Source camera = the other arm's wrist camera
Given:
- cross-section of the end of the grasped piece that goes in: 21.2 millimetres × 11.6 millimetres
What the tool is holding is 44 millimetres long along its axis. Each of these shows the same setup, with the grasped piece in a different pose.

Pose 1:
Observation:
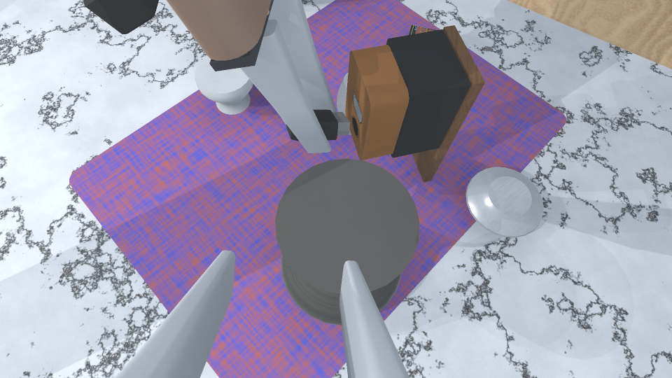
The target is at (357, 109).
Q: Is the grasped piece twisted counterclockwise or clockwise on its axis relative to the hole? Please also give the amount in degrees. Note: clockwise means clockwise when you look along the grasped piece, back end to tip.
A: Counterclockwise, 31°
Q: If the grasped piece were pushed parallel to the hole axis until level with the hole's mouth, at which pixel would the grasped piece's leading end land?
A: (355, 122)
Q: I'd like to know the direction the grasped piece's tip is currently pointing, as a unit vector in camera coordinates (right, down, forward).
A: [0.96, -0.07, 0.26]

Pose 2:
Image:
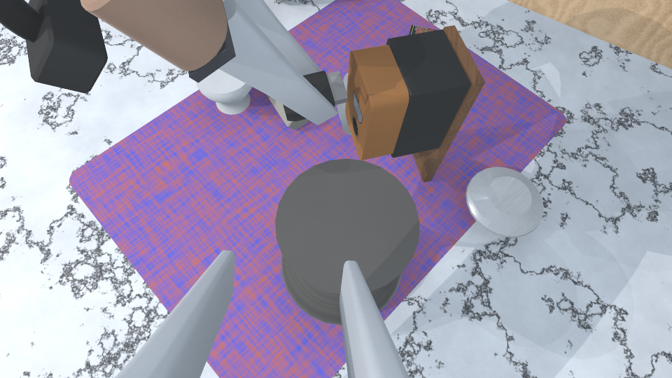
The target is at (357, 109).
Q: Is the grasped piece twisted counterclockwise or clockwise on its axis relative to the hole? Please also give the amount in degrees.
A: Clockwise, 13°
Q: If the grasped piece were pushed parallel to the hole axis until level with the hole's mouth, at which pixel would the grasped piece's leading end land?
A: (354, 85)
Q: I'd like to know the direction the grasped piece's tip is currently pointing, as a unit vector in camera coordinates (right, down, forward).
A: [0.96, -0.26, 0.10]

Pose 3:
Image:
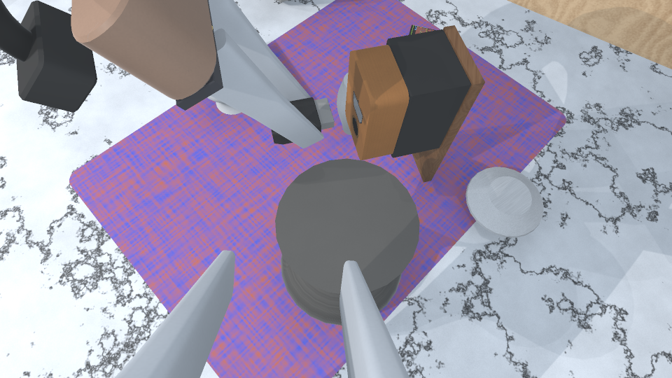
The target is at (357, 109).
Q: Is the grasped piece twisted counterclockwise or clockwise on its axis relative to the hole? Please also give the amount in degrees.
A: 0°
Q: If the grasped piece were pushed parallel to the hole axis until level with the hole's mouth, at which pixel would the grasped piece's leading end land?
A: (357, 109)
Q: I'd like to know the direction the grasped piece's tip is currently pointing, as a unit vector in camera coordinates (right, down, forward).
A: [0.97, -0.21, 0.13]

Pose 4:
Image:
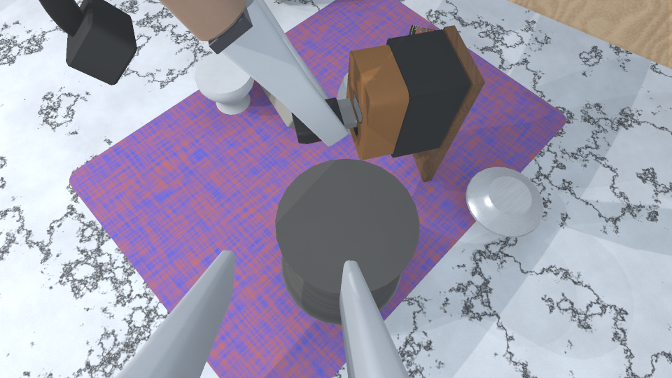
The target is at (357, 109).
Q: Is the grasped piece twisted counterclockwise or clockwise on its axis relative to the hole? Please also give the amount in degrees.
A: Clockwise, 3°
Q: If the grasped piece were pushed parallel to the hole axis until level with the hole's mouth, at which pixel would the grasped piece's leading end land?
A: (356, 113)
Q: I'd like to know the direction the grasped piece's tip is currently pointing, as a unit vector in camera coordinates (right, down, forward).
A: [0.97, -0.22, 0.10]

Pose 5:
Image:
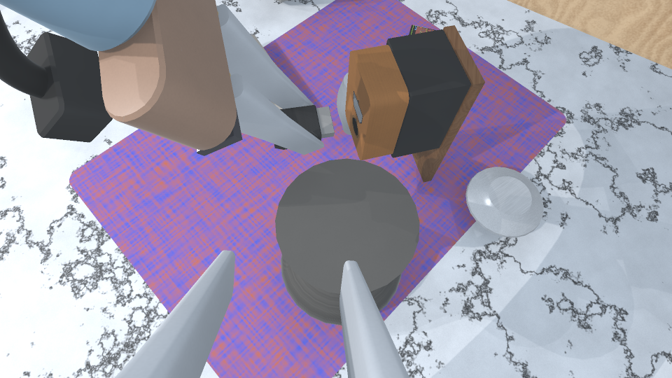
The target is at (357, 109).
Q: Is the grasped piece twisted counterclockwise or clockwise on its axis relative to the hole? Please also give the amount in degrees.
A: Clockwise, 10°
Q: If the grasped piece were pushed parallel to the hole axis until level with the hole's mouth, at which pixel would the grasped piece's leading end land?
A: (356, 117)
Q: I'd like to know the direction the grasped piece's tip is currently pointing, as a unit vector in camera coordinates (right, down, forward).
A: [0.98, -0.16, 0.15]

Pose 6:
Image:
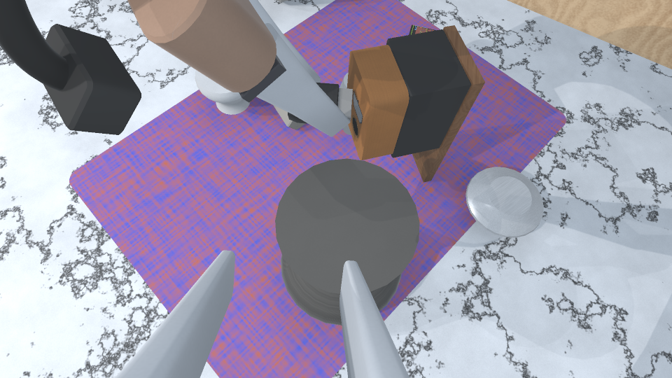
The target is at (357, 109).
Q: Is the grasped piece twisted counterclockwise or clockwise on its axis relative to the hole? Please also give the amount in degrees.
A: Clockwise, 17°
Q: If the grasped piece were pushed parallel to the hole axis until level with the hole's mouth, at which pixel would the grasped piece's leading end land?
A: (358, 105)
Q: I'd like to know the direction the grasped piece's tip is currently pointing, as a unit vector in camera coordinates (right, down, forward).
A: [1.00, 0.07, 0.01]

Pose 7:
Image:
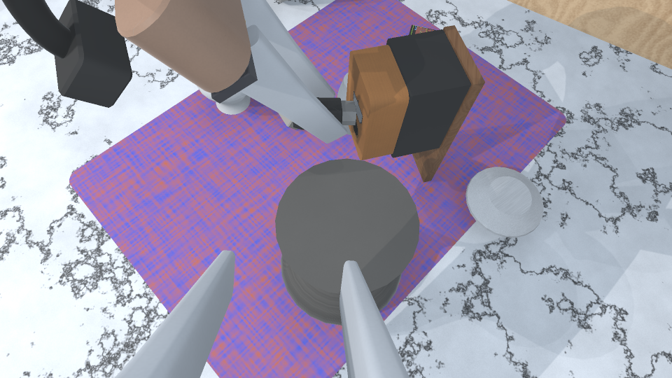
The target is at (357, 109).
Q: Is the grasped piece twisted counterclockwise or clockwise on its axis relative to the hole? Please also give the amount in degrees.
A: Counterclockwise, 31°
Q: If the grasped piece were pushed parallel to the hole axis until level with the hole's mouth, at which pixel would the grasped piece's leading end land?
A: (358, 112)
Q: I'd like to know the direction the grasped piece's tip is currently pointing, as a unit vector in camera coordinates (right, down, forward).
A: [1.00, 0.00, 0.05]

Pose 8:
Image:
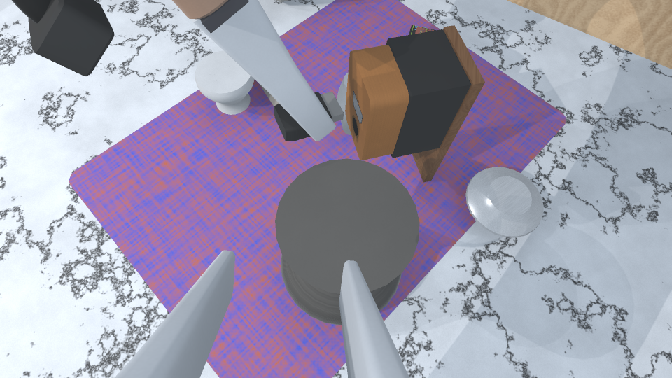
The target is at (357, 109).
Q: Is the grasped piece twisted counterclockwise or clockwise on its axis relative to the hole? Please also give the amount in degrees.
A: Counterclockwise, 1°
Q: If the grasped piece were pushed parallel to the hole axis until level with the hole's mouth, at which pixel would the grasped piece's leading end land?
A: (356, 103)
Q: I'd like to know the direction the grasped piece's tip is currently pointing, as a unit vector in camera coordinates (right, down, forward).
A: [0.91, -0.31, 0.27]
